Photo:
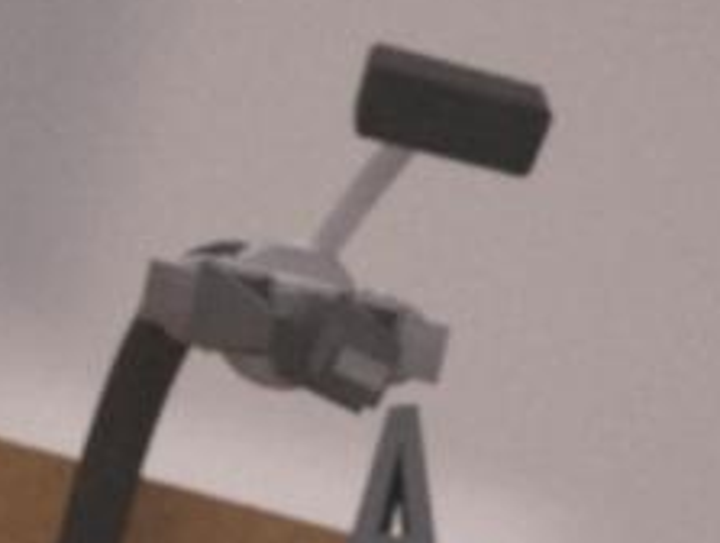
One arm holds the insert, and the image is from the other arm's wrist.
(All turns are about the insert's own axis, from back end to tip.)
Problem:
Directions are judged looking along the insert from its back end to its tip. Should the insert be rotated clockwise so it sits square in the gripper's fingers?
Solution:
Yes
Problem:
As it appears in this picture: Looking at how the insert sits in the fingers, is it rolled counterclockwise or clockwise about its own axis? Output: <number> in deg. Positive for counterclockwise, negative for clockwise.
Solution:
-13
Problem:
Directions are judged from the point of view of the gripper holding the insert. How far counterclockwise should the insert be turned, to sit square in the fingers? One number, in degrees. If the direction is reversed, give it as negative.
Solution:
-13
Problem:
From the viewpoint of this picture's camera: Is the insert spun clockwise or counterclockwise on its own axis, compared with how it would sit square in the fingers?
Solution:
Clockwise
